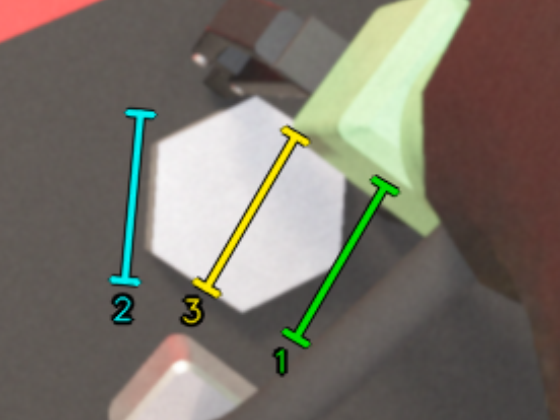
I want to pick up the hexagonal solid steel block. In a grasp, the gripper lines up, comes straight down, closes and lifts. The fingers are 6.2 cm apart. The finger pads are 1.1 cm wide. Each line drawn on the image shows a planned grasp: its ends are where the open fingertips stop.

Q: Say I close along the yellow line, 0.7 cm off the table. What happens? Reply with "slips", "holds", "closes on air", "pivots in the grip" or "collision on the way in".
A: collision on the way in
